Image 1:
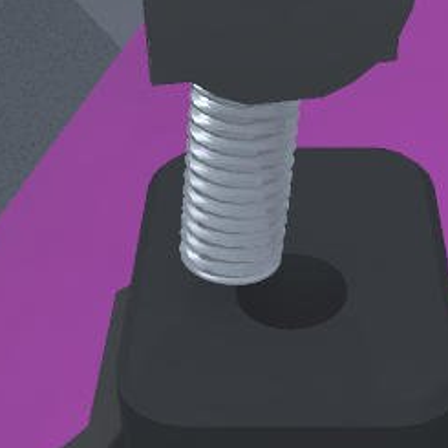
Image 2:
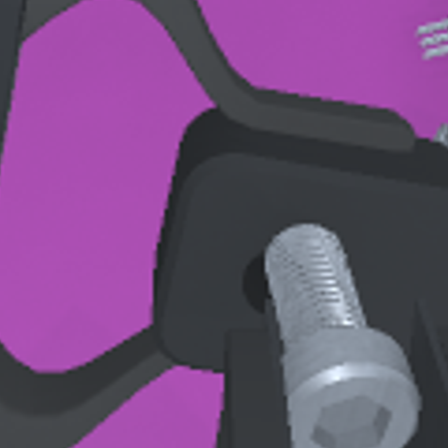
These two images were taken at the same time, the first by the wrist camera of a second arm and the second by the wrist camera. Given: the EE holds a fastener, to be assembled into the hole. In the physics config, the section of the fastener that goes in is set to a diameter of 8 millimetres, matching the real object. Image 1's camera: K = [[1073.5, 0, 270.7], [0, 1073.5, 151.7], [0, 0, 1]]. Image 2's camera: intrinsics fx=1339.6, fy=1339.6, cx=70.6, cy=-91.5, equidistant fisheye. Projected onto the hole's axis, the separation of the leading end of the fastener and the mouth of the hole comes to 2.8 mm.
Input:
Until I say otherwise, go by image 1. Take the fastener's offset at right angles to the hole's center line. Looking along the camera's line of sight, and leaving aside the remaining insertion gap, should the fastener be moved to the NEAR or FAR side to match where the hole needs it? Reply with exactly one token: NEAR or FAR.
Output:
NEAR
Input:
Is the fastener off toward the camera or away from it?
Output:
away
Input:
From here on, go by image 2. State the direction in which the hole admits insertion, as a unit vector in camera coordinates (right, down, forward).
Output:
[0.08, -0.19, 0.98]
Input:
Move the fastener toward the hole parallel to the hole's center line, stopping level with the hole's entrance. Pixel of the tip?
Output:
(300, 243)
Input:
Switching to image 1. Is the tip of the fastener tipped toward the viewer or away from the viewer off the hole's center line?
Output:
toward
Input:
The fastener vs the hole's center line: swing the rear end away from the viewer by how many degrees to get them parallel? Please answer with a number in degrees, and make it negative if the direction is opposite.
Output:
-6
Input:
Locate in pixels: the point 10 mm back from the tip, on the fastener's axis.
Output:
(241, 142)
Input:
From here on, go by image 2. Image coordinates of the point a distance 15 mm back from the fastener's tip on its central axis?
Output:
(328, 344)
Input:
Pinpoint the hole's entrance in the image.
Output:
(284, 282)
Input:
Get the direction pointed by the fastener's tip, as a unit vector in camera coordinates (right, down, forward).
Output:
[0.00, -0.31, 0.95]
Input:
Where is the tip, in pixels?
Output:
(302, 255)
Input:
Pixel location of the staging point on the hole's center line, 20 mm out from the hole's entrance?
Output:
(298, 381)
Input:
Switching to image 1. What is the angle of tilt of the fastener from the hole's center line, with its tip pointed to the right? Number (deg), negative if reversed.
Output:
-6
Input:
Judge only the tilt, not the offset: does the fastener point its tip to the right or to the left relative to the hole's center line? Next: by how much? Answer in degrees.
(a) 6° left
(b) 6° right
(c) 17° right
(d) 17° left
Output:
a
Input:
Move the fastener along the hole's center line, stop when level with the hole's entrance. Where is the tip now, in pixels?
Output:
(232, 284)
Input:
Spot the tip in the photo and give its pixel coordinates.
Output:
(230, 256)
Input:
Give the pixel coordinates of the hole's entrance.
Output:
(291, 289)
